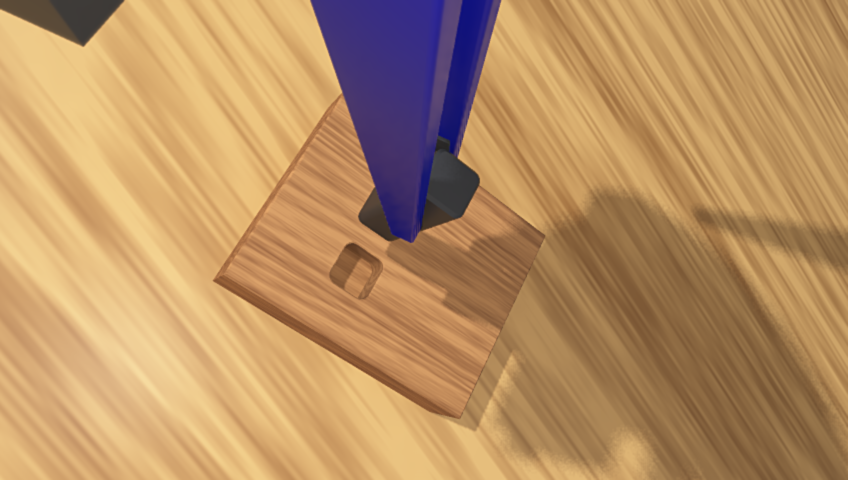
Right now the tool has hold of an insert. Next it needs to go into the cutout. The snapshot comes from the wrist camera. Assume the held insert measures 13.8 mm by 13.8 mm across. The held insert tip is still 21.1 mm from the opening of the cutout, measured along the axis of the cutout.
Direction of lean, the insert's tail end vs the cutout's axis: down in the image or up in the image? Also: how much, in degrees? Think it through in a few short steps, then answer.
Tip at (383, 213)
30 mm back along its center line: (427, 194)
If it were straight, that would be at (427, 194)
The difference has a component of 0.0 px up in the image
At about 3.84 px/mm, that's 0.0 / 3.84 = 0.0 mm
Its tail end leans asin(0.0 / 30) = 0° that way
=> 0°

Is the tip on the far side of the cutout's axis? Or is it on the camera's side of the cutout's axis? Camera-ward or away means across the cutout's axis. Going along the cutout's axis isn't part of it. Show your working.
Tip at (383, 213), cutout at (357, 270)
Gap along the axis ≈ 21.1 mm
Pushed straight in, it lands at (359, 224)
Its miss has a component of 18.0 px away from the camera
Scale that way ≈ 2.83 px/mm
Offset = 18.0 / 2.83 = 6.4 mm
=> Far side
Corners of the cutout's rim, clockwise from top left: (350, 239), (386, 264), (365, 302), (327, 278)
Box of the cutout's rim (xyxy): [327, 239, 386, 302]
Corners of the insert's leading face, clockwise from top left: (377, 186), (408, 209), (390, 240), (358, 218)
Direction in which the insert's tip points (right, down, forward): [-0.43, 0.14, 0.89]
